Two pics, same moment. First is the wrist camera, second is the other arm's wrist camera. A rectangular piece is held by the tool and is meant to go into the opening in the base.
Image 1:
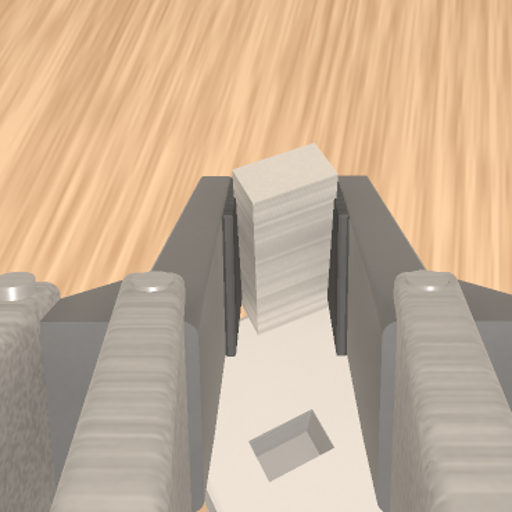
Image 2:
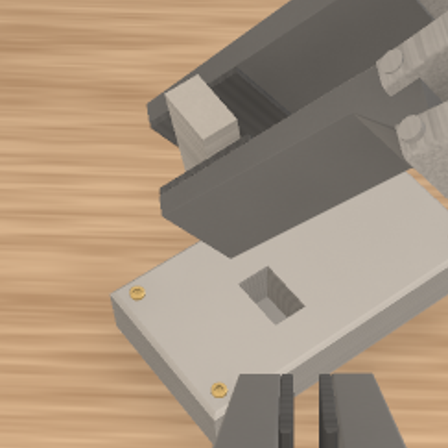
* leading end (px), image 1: (284, 305)
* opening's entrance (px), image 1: (291, 444)
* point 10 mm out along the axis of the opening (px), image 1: (294, 428)
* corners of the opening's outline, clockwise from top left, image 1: (248, 441), (312, 408), (334, 447), (269, 482)
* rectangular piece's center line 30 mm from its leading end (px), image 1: (284, 196)
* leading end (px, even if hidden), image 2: (224, 211)
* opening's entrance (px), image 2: (271, 295)
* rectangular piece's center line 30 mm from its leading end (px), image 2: (204, 125)
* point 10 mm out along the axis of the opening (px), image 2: (271, 272)
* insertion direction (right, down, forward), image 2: [0.00, 0.50, 0.86]
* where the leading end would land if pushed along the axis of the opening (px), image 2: (229, 313)
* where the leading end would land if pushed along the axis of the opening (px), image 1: (273, 393)
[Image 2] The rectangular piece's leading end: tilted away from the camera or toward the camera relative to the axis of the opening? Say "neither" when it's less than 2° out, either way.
away
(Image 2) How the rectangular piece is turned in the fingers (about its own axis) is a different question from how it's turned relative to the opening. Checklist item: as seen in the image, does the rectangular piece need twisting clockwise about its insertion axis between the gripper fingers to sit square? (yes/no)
Yes
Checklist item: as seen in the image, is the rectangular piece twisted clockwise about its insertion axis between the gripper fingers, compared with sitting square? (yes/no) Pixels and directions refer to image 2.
No
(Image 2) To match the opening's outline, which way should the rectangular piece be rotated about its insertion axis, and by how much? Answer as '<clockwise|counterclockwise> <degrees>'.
counterclockwise 3
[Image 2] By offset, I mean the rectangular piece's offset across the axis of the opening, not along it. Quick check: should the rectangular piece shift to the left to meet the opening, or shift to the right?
It should shift to the right.
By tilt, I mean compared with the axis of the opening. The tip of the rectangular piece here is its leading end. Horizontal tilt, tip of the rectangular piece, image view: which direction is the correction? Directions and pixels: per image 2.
Left
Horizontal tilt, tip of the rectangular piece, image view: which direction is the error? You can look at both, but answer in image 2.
Right
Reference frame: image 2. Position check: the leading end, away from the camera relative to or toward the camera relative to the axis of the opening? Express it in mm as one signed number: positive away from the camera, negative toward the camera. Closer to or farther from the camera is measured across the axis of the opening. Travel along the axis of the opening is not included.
-5.5
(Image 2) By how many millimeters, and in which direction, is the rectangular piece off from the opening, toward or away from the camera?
5.5 mm toward the camera
